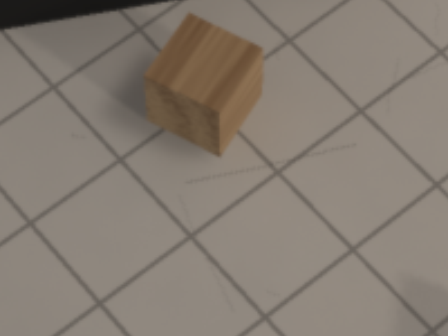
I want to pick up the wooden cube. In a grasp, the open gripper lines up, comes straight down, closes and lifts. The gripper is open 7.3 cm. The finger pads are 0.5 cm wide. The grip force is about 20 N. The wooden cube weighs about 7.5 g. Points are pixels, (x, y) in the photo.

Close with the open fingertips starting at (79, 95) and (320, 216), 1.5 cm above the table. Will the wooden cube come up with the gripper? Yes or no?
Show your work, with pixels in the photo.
Way in: clear.
Between the pads: nothing. They close 0.7 cm to the side of it.
Answer: No
